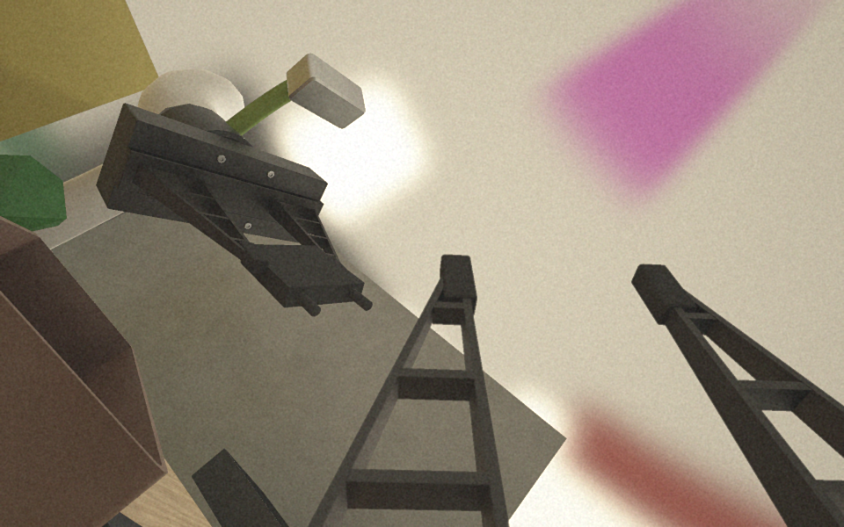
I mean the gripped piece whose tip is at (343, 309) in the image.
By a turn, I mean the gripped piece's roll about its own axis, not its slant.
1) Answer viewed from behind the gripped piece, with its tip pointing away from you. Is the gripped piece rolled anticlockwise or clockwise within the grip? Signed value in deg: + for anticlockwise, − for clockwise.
-9
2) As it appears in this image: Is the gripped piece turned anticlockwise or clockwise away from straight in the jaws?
Anticlockwise
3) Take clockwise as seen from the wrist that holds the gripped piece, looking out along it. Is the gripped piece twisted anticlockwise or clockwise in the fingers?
Clockwise
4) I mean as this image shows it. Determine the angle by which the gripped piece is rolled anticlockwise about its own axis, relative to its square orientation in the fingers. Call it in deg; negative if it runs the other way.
9
